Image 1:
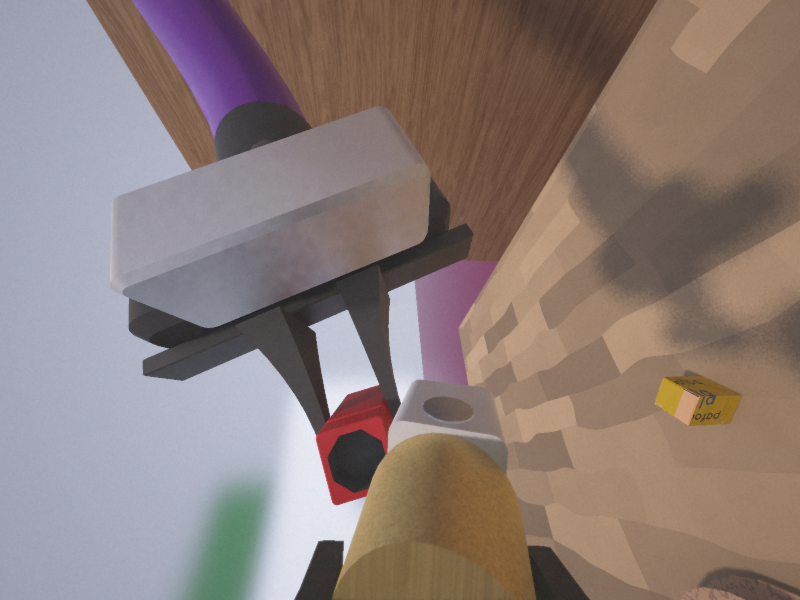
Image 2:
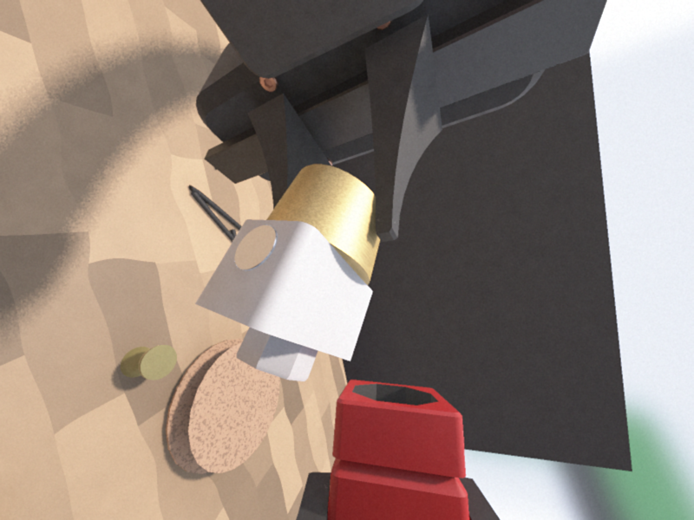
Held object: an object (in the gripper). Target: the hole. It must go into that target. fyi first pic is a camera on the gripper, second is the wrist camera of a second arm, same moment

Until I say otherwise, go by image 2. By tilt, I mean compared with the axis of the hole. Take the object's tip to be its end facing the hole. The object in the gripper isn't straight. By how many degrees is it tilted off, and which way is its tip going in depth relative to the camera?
3°, tip toward the camera
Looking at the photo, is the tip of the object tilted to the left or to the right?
To the left.
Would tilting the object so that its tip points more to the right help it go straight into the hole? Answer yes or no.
yes
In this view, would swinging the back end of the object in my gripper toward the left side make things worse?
No
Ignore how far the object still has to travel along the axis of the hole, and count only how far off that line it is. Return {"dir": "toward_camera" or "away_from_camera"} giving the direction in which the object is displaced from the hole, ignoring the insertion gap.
{"dir": "away_from_camera"}
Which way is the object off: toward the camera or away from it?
Away from the camera, 4 mm.
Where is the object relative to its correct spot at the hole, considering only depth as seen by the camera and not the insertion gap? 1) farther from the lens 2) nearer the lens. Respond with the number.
1
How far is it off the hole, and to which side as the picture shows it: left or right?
22 mm to the left
